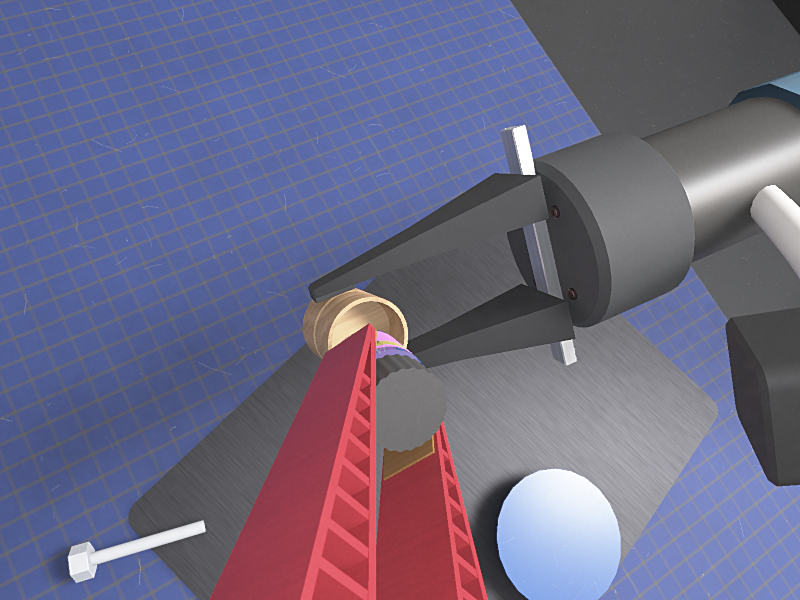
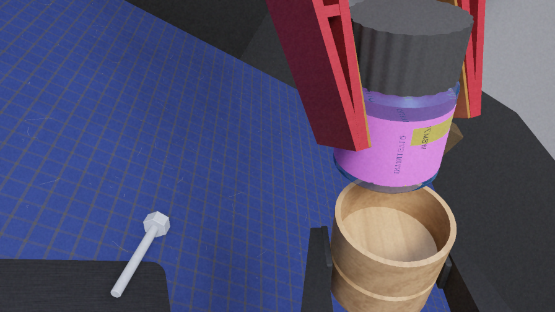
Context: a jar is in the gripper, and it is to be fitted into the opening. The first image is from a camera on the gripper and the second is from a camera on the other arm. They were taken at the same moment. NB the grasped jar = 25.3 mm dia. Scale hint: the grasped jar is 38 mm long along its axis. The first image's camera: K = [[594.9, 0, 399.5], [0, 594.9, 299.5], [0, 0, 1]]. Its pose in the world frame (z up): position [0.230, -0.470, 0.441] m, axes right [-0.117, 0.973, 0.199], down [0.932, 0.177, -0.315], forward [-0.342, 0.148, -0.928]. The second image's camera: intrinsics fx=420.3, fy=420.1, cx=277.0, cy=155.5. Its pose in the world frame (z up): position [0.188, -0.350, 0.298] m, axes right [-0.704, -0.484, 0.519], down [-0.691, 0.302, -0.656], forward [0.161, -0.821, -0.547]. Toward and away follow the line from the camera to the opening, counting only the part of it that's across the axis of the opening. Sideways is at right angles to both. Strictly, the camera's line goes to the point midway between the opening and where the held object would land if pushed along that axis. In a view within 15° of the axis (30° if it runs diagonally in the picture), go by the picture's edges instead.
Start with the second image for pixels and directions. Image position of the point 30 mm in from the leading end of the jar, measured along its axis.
[402, 50]
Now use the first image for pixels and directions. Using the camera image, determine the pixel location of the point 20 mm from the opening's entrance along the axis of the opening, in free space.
[394, 354]
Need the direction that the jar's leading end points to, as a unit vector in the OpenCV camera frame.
[-0.35, -0.22, 0.91]
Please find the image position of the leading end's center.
[364, 365]
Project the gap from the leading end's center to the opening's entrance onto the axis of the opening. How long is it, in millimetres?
10 mm
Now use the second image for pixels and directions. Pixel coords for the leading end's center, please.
[383, 165]
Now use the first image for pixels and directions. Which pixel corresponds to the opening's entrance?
[369, 340]
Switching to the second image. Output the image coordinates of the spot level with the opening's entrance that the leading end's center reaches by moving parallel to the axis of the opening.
[377, 193]
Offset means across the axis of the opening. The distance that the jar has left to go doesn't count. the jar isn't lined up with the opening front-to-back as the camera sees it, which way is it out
back, away from the camera
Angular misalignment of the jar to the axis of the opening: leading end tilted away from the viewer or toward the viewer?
Toward
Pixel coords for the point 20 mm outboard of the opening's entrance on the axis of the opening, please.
[411, 157]
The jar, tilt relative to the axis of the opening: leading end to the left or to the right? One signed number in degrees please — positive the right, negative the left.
3
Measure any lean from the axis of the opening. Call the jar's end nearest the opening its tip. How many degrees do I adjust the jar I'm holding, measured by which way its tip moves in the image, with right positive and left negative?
-3°
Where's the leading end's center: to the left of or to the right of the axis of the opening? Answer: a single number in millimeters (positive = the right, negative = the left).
-6
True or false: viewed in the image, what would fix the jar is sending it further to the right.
True
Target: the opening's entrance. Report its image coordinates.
[394, 215]
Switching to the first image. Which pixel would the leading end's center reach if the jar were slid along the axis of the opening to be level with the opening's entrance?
[352, 357]
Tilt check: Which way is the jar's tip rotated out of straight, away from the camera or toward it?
The tip is rotated 3° away from the camera.
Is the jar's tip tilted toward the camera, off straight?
No.
